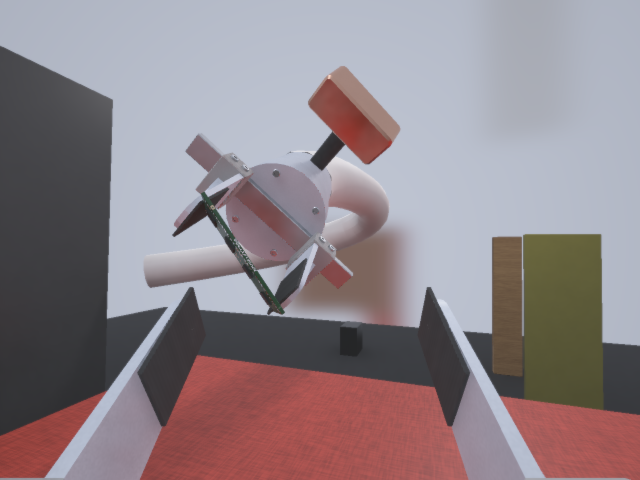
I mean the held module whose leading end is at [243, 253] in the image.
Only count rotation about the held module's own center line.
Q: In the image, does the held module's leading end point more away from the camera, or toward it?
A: toward
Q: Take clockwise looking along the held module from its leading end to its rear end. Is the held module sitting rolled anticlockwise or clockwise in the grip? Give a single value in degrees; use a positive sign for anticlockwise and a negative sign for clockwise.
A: -16
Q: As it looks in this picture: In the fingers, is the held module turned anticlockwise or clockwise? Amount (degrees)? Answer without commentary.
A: clockwise, 16 deg
